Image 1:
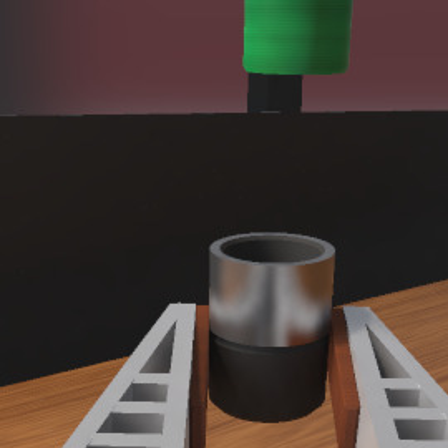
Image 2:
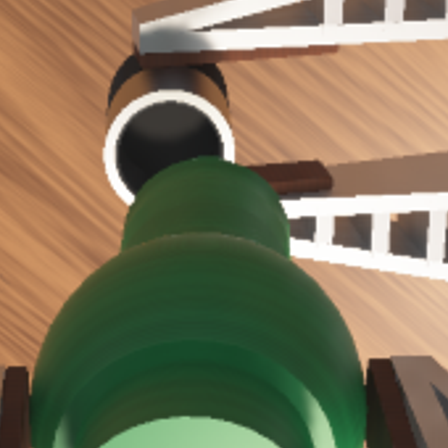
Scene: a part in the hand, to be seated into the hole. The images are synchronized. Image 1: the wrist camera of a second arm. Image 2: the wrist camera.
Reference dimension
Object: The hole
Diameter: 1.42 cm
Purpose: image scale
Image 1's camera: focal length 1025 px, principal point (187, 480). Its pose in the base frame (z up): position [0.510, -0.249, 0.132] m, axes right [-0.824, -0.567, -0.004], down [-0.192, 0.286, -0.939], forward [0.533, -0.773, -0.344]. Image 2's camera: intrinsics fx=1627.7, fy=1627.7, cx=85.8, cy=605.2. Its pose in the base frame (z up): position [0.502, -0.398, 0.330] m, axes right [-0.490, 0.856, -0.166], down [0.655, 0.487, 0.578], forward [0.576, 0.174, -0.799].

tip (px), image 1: (295, 71)
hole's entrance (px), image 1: (272, 248)
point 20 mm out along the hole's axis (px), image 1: (278, 101)
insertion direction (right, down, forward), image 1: [0.00, 0.88, 0.47]
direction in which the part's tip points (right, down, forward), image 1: [-0.01, 0.91, 0.42]
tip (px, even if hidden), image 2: (207, 207)
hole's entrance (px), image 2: (169, 155)
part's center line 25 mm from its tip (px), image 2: (203, 288)
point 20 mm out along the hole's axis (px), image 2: (170, 209)
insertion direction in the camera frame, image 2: [0.03, -0.57, 0.82]
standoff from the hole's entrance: 24.3 mm
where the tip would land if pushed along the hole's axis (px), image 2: (202, 141)
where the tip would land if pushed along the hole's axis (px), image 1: (286, 257)
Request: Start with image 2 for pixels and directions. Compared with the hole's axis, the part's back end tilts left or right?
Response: left
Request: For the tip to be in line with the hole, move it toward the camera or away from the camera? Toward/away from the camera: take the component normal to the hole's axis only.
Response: away
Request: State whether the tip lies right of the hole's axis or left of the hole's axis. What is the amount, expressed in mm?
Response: 4.7 mm right
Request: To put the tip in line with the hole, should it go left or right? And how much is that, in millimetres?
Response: 4.7 mm left
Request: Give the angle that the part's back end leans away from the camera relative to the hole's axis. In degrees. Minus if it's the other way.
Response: 0
